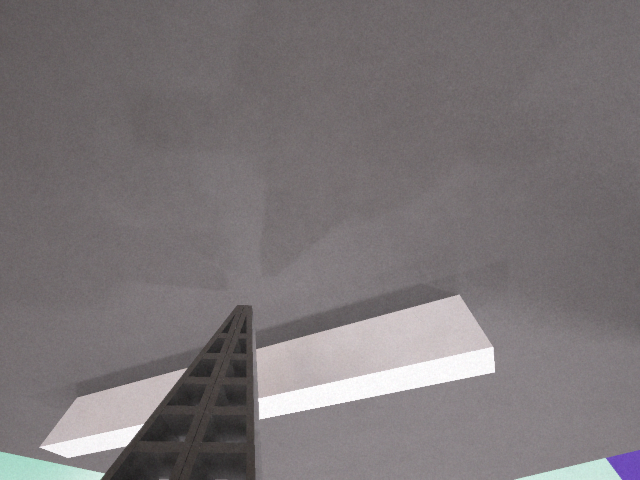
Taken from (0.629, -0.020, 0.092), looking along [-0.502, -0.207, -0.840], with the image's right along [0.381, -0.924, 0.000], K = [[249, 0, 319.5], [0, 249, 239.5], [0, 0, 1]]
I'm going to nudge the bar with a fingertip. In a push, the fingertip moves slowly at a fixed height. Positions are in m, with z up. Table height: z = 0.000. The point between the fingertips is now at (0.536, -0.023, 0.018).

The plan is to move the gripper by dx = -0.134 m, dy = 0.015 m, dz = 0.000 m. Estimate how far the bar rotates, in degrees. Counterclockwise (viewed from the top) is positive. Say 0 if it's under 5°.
15

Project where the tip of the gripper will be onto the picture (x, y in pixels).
(180, 429)

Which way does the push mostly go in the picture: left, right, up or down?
down

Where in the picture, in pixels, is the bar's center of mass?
(235, 388)

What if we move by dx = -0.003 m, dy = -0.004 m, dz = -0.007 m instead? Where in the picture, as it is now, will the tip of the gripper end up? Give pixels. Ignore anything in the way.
(256, 310)

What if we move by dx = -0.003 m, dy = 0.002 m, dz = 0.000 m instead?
(240, 318)

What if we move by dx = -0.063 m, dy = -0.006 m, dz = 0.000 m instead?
(232, 386)
